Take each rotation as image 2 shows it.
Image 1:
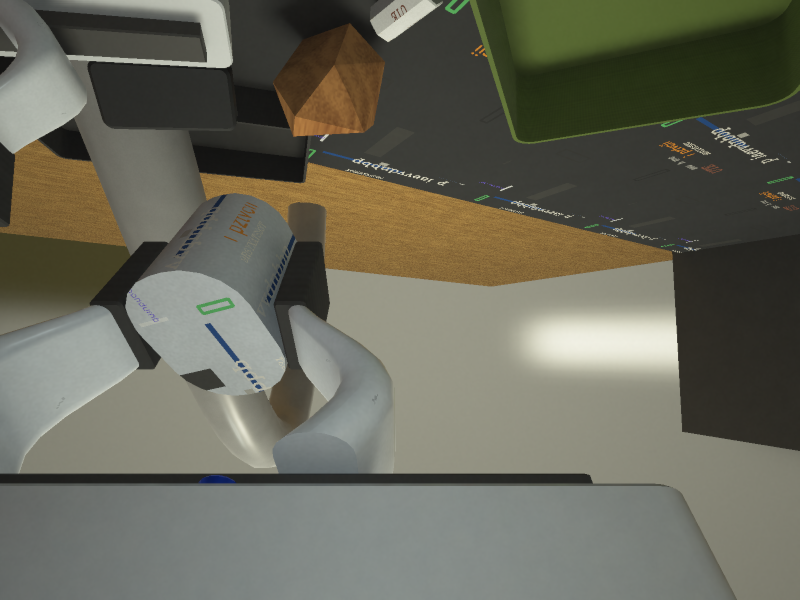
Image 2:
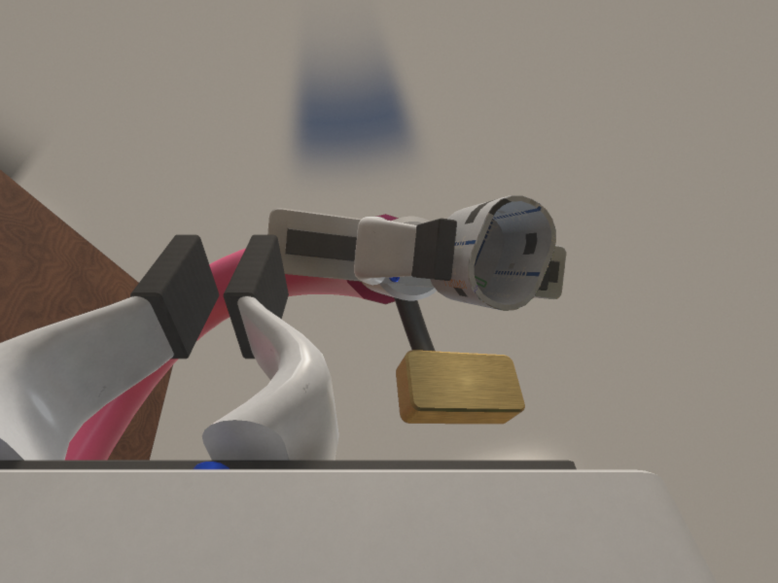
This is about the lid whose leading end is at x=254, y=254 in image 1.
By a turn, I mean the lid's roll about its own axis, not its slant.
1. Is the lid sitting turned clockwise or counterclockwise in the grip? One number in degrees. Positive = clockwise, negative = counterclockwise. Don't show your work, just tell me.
18

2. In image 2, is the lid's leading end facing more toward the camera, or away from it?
Toward

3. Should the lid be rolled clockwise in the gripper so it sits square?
No
